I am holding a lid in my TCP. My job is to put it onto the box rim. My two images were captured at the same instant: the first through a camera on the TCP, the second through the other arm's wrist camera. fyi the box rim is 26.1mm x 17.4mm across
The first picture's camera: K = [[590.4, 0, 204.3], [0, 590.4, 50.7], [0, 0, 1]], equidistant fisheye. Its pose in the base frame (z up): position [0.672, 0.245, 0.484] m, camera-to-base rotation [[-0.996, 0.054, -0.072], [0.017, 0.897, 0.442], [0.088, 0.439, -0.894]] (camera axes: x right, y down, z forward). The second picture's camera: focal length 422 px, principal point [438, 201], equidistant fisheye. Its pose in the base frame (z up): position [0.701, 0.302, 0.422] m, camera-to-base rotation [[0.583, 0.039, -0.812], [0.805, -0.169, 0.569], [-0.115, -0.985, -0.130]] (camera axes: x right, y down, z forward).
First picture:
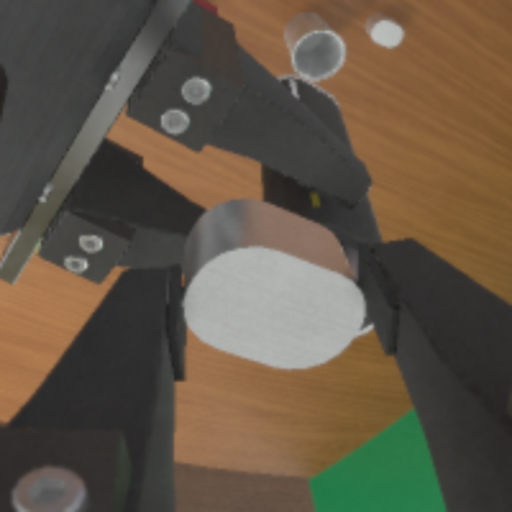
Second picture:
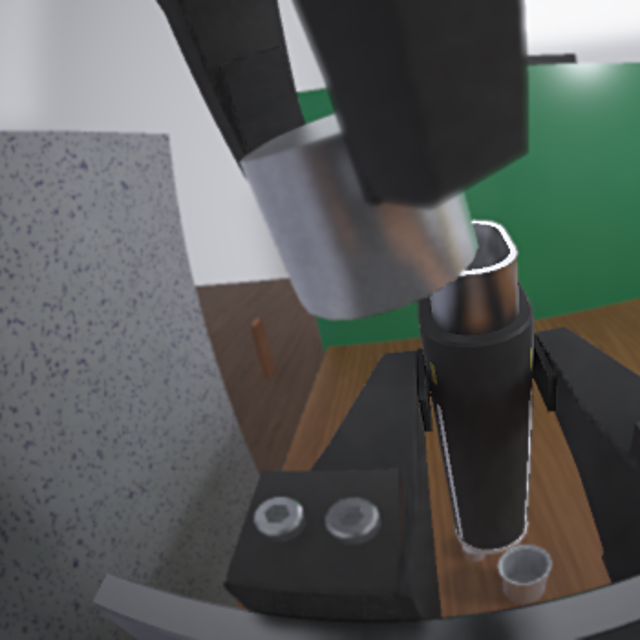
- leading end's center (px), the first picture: [265, 258]
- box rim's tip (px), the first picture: [335, 306]
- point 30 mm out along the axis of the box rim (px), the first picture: [352, 412]
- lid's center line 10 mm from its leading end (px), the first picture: [271, 289]
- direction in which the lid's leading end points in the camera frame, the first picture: [-0.02, -0.21, 0.98]
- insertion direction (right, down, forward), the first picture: [0.06, -0.35, 0.93]
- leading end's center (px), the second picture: [385, 249]
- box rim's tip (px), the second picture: [467, 244]
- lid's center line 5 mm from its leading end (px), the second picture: [372, 213]
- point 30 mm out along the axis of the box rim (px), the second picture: [451, 91]
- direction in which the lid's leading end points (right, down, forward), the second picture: [0.27, 0.91, 0.32]
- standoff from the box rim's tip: 13.5 mm
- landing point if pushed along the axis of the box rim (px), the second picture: [401, 338]
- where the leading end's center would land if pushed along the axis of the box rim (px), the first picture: [263, 215]

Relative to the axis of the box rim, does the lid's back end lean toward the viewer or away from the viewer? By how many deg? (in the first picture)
toward, 8°

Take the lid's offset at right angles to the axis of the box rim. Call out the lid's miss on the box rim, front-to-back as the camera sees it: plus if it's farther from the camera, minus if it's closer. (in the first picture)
-29.2 mm

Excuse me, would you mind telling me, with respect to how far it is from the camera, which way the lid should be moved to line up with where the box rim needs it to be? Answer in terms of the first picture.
Farther from the camera

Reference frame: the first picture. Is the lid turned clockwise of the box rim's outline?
No.

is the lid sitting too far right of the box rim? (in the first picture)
no

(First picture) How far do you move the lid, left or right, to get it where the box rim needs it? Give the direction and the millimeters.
13.0 mm right

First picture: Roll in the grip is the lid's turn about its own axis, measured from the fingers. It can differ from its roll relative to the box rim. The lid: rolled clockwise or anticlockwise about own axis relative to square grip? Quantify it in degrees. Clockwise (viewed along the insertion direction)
clockwise, 32°

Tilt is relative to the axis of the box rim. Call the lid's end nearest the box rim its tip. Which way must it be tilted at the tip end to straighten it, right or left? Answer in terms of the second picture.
left

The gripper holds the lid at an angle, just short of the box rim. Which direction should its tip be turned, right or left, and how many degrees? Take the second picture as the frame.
Left, 10 degrees

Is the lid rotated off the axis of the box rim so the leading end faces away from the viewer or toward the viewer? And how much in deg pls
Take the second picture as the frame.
away, 1°
